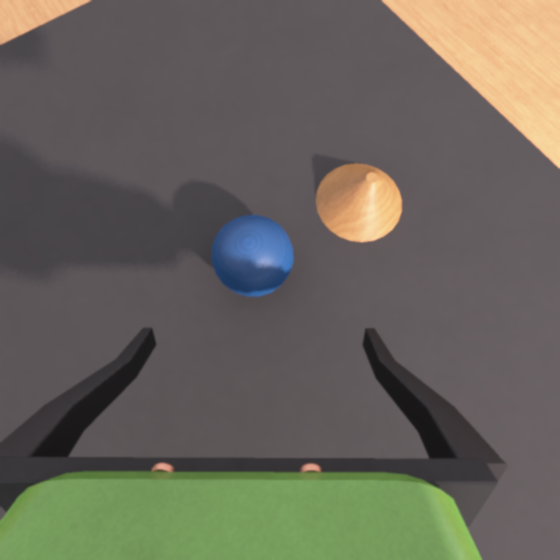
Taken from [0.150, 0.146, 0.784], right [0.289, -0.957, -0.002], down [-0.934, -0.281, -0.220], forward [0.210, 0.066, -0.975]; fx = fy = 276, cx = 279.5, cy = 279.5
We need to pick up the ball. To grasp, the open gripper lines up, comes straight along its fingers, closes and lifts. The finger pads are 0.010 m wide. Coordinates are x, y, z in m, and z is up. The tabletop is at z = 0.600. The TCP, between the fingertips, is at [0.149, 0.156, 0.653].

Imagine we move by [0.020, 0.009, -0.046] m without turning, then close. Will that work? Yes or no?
No

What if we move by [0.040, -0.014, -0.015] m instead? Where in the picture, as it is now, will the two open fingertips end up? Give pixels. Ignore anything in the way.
[218, 273] and [396, 274]

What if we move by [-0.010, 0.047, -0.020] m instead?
[84, 329] and [264, 330]
